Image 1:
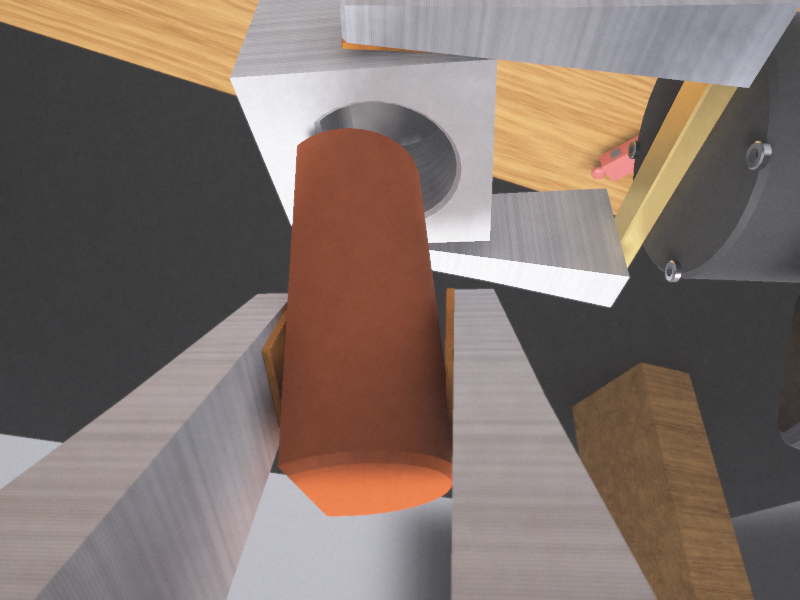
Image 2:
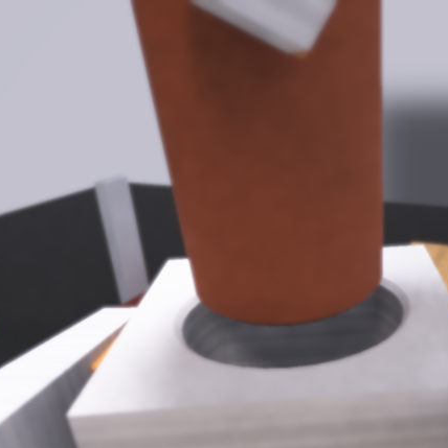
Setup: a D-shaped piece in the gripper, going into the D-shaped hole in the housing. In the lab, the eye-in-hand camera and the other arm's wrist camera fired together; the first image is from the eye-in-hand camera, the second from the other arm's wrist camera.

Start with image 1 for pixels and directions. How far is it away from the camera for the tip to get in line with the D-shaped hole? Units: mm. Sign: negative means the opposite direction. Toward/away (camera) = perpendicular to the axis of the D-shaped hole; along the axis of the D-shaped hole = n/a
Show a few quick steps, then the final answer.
Image 1: tip at (350, 182), D-shaped hole at (379, 171)
Image 2: tip at (290, 278), D-shaped hole at (293, 307)
Let g be the gap along the axis, d the offset away from image 1's camera, and s the offset to the right in image 1
s ≈ -5.8 mm
In image 1 it looks 2.8 mm out along the axis: 0.68 g + 0.73 d + 0.03 s = 2.8
In image 2 it looks -0.1 mm across the axis (right is positive): -0.95 d - 0.32 s = -0.1
Solving: g = 2.2 mm, d = 2.1 mm
Answer: -2.1
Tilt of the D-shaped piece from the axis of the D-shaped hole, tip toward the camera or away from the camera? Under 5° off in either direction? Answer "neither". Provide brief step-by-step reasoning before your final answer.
If it were straight, the D-shaped piece would be seen about 44° from end-on
It's seen about 43° from end-on
Its back end leans 44 - 43 = 1° toward the camera, so its tip points away from the camera
Answer: neither
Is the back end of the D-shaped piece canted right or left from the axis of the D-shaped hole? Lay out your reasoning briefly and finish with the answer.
Tip at (350, 182)
50 mm back along its center line: (356, 398)
If it were straight, that would be at (320, 400)
The difference has a component of 35.8 px right
At about 6.24 px/mm, that's 35.8 / 6.24 = 5.7 mm
Its back end leans asin(5.7 / 50) = 7° that way, so its tip points left
Answer: Right
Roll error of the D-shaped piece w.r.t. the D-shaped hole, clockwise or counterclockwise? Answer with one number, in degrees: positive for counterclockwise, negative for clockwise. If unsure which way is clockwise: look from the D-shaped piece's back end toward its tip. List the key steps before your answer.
Across its tip, its midline runs from (303, 188) to (398, 176)
Matched to the D-shaped hole, that would run from (303, 188) to (398, 175)
So it's rolled about 0°
Answer: 0
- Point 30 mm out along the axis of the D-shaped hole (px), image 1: (368, 285)
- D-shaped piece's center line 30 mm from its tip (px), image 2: (268, 75)
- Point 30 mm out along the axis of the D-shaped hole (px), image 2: (272, 93)
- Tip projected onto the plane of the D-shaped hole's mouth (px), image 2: (291, 290)
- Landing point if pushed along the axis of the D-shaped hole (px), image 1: (351, 174)
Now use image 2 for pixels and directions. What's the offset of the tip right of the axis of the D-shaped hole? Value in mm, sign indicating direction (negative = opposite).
0.0
